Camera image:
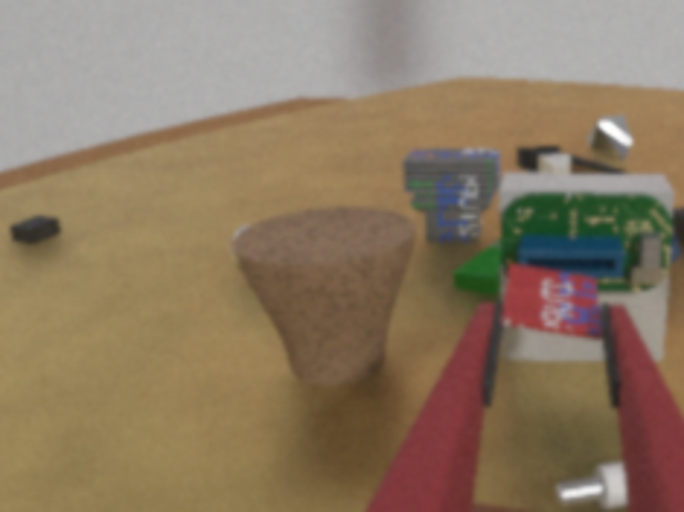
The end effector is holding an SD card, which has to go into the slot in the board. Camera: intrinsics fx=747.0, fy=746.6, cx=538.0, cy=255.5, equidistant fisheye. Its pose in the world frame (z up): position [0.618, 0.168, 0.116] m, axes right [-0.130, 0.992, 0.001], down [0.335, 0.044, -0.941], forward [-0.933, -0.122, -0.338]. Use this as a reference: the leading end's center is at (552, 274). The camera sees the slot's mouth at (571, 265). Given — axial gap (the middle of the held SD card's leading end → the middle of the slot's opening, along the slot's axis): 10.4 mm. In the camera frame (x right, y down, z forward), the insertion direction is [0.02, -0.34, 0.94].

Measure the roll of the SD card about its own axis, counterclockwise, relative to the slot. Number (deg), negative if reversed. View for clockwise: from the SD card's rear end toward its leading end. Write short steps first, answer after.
Across its leading end, its midline runs from (509, 266) to (594, 281)
Matched to the slot, that would run from (508, 273) to (595, 274)
So it's rolled about 10° clockwise
So: -10
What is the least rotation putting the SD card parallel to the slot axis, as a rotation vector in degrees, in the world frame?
[0, -3, 0]
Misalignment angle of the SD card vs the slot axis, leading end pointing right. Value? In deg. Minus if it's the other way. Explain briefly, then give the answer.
Leading end at (552, 274)
30 mm back along its center line: (551, 325)
If it were straight, that would be at (551, 319)
The difference has a component of 0.2 px left
At about 4.18 px/mm, that's 0.2 / 4.18 = 0.0 mm
Its rear end leans asin(0.0 / 30) = 0° that way
So: 0
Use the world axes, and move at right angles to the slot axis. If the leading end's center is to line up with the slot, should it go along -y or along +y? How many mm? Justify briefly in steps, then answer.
Move right ≈ 5.5 mm, along [-0.11, 0.99, 0.04]
Move to the far side ≈ 1.4 mm, along [0.00, 0.04, -1.00]
y: 5.5 × 0.99 + 1.4 × 0.04 = 5.5 mm
So: +y, 5.5 mm
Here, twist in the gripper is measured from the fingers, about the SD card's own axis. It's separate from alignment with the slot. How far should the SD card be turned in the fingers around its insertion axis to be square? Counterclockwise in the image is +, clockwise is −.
10°
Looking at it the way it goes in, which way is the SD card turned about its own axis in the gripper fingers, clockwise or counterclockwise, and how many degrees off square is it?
10° clockwise
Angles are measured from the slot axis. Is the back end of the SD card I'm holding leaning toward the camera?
No.
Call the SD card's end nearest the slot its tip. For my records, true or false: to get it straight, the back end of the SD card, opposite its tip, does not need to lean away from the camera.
True
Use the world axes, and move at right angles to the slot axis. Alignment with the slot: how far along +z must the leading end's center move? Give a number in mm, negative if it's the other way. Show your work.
Move right ≈ 5.5 mm, along [-0.11, 0.99, 0.04]
Move to the far side ≈ 1.4 mm, along [0.00, 0.04, -1.00]
z: 5.5 × 0.04 + 1.4 × -1.0 = -1.2 mm
So: -1.2
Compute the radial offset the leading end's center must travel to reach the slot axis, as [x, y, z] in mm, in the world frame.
[-0.6, 5.5, -1.2]
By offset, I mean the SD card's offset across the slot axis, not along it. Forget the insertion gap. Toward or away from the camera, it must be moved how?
Away from the camera
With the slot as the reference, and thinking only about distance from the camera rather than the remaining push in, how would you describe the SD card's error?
Closer to the camera than the target
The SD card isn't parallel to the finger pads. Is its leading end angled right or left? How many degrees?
0°
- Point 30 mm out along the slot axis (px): (573, 306)
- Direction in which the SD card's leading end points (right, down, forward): [0.02, -0.39, 0.92]
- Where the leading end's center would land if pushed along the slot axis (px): (552, 261)
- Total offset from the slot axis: 5.7 mm
